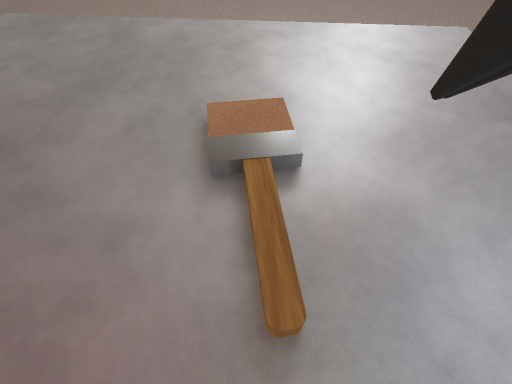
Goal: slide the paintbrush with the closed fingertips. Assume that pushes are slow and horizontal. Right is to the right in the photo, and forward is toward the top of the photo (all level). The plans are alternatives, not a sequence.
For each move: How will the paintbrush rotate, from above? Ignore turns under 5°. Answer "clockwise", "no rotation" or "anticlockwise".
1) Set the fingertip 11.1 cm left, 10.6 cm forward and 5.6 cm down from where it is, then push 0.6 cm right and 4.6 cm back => no rotation
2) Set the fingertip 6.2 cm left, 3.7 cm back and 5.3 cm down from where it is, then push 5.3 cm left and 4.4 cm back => clockwise
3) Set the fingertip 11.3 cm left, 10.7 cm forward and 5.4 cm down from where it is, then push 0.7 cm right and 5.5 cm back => no rotation
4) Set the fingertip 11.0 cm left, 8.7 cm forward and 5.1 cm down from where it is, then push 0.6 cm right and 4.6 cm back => no rotation
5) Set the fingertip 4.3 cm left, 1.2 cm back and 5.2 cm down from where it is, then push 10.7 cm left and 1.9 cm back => clockwise
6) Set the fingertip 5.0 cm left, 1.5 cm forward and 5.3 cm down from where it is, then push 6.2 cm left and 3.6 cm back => clockwise
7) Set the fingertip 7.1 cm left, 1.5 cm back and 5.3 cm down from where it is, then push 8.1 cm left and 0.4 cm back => clockwise
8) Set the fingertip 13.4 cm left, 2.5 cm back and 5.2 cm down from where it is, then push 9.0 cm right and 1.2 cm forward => anticlockwise
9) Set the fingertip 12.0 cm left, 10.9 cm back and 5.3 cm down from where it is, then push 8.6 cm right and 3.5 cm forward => anticlockwise
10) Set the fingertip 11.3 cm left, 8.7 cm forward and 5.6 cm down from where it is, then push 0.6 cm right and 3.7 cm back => no rotation
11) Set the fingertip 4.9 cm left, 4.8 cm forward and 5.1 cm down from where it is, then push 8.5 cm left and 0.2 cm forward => anticlockwise
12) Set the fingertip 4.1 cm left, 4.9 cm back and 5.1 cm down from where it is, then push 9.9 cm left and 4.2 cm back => clockwise
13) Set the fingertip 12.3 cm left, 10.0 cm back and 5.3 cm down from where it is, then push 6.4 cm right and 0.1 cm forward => anticlockwise
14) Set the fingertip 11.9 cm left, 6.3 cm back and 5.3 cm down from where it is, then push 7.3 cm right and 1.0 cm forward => anticlockwise
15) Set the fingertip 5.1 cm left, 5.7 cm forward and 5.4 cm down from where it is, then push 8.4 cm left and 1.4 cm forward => anticlockwise
